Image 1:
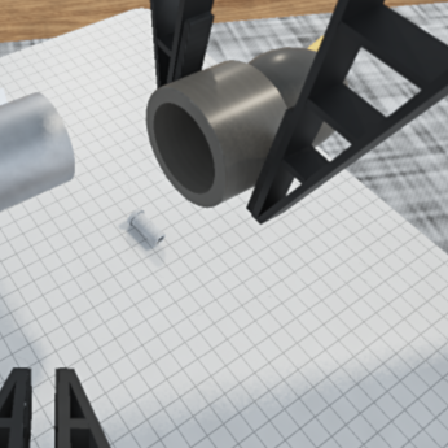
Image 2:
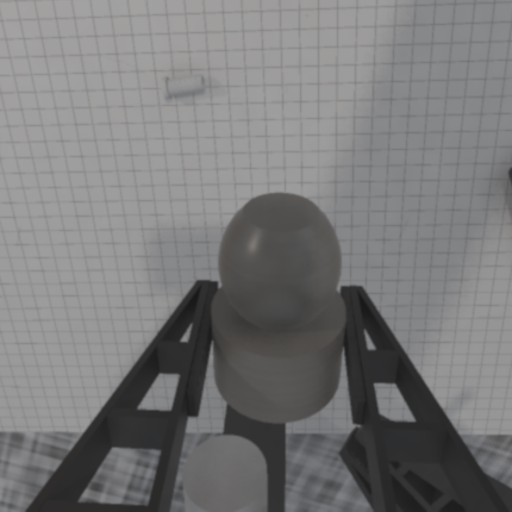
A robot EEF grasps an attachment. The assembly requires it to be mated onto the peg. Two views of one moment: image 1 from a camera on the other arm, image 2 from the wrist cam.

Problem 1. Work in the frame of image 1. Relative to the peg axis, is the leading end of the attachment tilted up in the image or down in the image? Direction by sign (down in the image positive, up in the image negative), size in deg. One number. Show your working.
Leading end at [182, 148]
30 mm back along its center line: [271, 108]
If it were straight, that would be at [268, 110]
The difference has a component of 1.0 px up in the image
At about 3.64 px/mm, that's 1.0 / 3.64 = 0.3 mm
Its rear end leans asin(0.3 / 30) = 1° that way, so its leading end points down in the image
Answer: +1

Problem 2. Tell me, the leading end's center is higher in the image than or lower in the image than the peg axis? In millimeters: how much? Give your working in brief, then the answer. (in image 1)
Leading end at [182, 148], peg at [50, 137]
Gap along the axis ≈ 31.2 mm
Pushed straight on, it lands at [79, 194]
Its miss has a component of 64.0 px down in the image
Scale that way ≈ 4.1 px/mm
Offset = 64.0 / 4.1 = 15.6 mm
Answer: lower, 15.6 mm

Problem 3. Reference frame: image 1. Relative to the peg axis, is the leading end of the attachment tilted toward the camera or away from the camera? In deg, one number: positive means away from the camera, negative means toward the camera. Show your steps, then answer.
Leading end at [182, 148]
30 mm back along its center line: [271, 108]
If it were straight, that would be at [268, 110]
The difference has a component of 3.7 px toward the camera
At about 2.51 px/mm, that's 3.7 / 2.51 = 1.5 mm
Its rear end leans asin(1.5 / 30) = 3° that way, so its leading end points away from the camera
Answer: +3

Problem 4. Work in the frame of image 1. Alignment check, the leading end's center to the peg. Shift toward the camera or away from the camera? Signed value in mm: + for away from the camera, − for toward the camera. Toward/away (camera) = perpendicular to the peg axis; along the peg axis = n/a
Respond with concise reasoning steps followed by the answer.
Image 1: leading end at [182, 148], peg at [50, 137]
Image 2: leading end at [276, 368], peg at [224, 471]
Let g be the gap along the axis, d the offset away from image 1's camera, and s the offset downward in image 1
s ≈ 15.6 mm
In image 1 it looks 30.6 mm out along the axis: 0.94 g - 0.34 d + 0.02 s = 30.6
In image 2 it looks 22.2 mm out along the axis: 0.61 g + 0.72 d + 0.35 s = 22.2
Solving: g = 31.1 mm, d = -3.1 mm
Answer: +3.1
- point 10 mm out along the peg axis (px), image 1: [85, 123]
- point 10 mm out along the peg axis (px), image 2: [223, 445]
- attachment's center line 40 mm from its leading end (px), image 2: [280, 243]
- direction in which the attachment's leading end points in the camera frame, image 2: [-0.01, 0.91, 0.42]
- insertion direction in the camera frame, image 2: [0.01, 0.92, 0.38]
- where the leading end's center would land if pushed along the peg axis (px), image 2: [276, 451]

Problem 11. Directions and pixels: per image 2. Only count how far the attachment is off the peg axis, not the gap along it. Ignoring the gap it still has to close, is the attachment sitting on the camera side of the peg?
No

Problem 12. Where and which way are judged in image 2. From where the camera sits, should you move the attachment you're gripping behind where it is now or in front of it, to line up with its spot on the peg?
In front
